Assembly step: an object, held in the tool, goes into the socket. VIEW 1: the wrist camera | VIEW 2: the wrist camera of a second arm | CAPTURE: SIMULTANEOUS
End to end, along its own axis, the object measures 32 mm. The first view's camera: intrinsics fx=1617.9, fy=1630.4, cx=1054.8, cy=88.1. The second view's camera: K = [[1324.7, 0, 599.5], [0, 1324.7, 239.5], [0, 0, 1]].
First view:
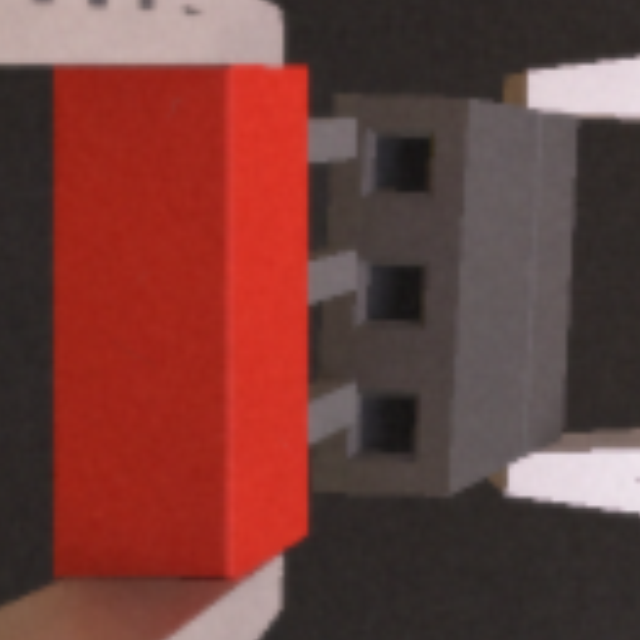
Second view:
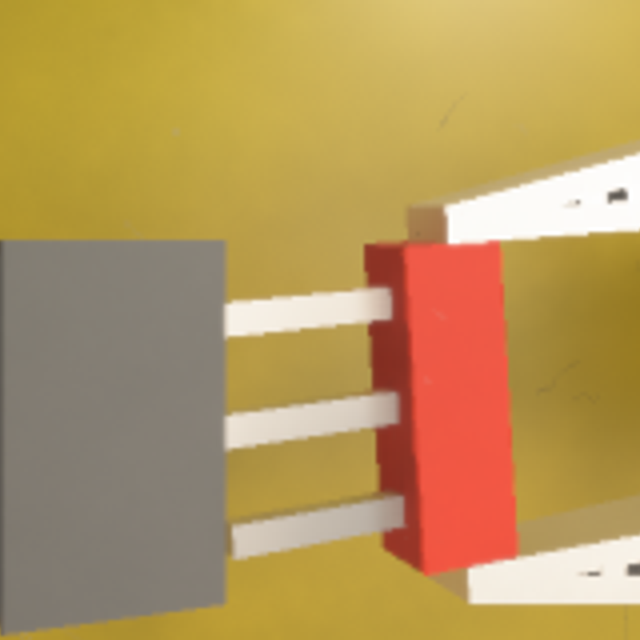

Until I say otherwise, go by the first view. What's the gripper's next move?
Swing the object's rear end 4.2° toward the top of the picture, pivoting on its leading end. Move the object 2.8 mm toward the bottom of the picture and 3.8 mm nearer to the camera. Then push it straight in.
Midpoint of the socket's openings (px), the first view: (391, 293)
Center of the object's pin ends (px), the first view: (337, 269)
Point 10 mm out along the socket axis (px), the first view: (344, 300)
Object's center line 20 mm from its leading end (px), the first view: (225, 300)
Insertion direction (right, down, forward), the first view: [0.00, 0.06, 1.00]
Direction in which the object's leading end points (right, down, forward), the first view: [0.00, -0.01, 1.00]
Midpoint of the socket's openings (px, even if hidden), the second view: (209, 415)
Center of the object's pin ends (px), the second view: (221, 430)
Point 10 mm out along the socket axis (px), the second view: (303, 409)
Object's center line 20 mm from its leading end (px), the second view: (395, 404)
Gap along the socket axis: 2.3 mm
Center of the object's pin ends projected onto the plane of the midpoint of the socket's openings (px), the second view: (200, 431)
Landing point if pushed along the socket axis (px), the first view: (347, 268)
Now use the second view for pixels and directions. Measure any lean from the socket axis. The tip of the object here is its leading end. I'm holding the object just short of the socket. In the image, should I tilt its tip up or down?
Up
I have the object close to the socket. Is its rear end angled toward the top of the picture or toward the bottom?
Top
